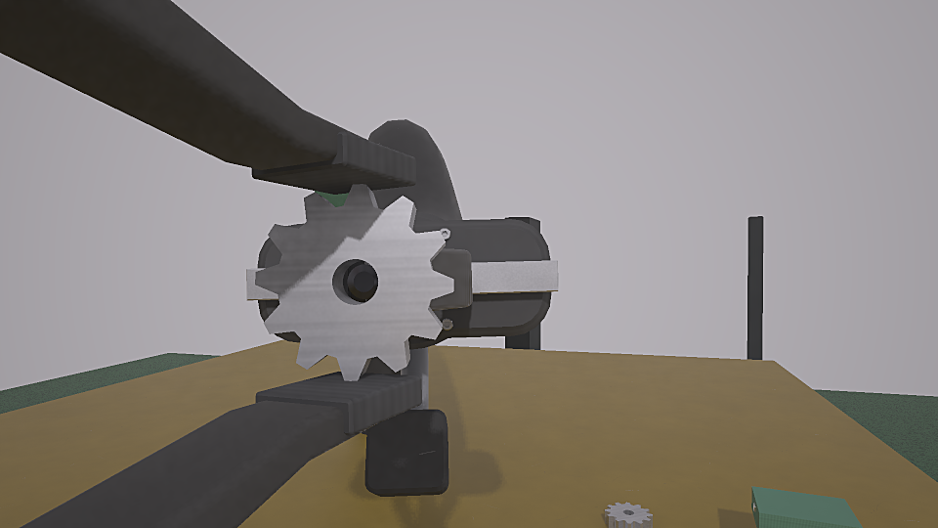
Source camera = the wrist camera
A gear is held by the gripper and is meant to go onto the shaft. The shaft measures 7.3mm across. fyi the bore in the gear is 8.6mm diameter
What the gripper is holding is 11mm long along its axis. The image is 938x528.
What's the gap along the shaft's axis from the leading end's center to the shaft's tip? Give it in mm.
Hard to tell from nearly end-on: about 0 to 10 mm. A look from the side would help.
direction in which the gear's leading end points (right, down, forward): [-0.04, 0.03, 1.00]
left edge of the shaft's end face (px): (353, 281)
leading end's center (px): (363, 281)
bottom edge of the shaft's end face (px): (363, 292)
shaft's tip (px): (363, 281)
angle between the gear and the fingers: 28°
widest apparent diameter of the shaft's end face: 21 px
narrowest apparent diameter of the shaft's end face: 20 px
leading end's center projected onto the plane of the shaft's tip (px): (363, 281)
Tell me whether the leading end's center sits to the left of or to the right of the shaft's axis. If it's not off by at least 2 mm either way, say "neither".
neither
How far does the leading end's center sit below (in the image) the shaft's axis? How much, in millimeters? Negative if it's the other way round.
0.0
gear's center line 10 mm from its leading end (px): (355, 281)
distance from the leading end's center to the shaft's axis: 0.0 mm
